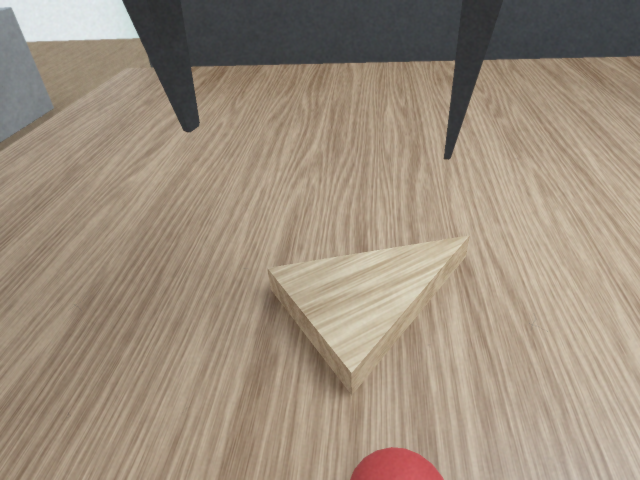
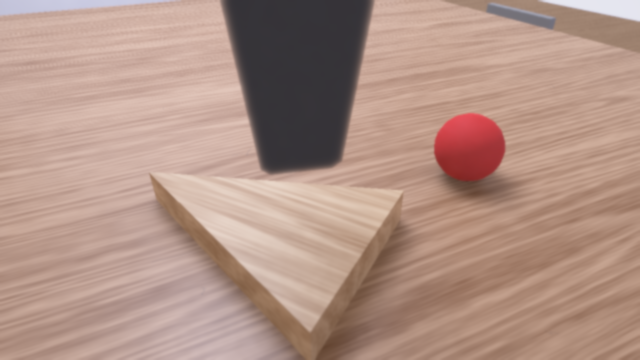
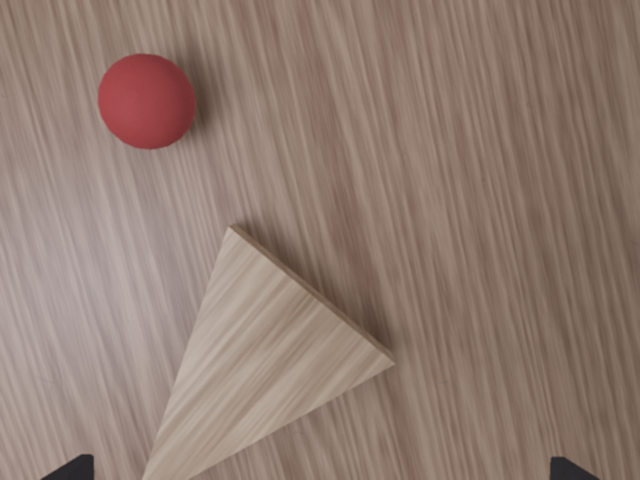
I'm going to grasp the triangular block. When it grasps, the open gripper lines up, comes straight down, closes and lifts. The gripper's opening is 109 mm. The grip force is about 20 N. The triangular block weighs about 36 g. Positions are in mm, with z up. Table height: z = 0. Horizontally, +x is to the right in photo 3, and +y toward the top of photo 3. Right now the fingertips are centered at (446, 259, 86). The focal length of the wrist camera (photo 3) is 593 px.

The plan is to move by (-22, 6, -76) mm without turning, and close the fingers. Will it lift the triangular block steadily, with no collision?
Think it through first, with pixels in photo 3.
Open fingertips: (112, 354) and (410, 355)
Their height above the table: 10 mm
Way in: clear.
The fingers overlap it by 5 mm from their tips.
Width at the pads: 77 mm
Once gripped, the pads press on it about 10° from head-on.
Weight: about 36 g
Center of mass: (253, 362), 14 mm horizontally from the middle of where it's gripped
The pads can hold that.
Answer: Yes.

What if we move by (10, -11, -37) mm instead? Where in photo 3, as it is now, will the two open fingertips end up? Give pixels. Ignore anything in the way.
(176, 447) and (535, 448)

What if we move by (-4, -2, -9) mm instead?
(91, 462) and (519, 463)

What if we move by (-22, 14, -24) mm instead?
(46, 380) and (438, 381)
